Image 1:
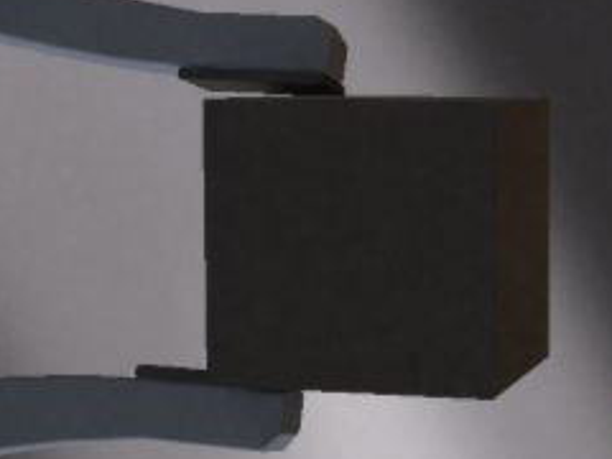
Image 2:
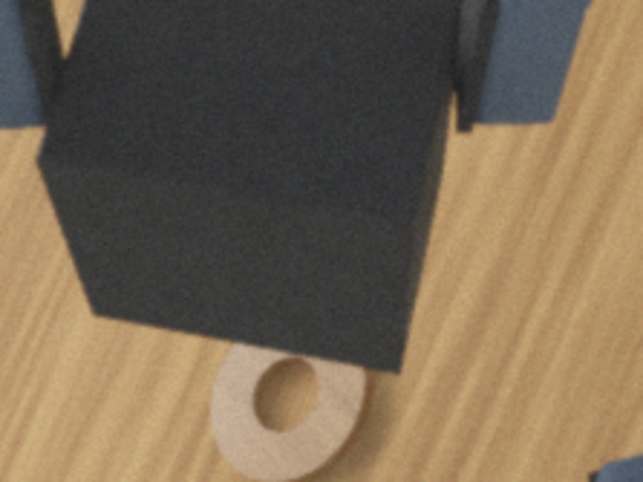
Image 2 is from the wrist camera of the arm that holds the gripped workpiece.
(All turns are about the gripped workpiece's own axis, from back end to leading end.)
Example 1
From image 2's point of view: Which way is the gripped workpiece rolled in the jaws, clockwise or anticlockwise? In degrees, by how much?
clockwise, 13°

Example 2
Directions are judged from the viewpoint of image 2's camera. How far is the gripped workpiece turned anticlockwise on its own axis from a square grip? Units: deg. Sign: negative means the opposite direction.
-13

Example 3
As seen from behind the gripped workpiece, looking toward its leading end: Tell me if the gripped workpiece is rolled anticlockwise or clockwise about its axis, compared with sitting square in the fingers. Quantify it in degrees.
clockwise, 13°

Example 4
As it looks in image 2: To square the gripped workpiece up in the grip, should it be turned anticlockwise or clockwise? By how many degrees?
anticlockwise, 13°
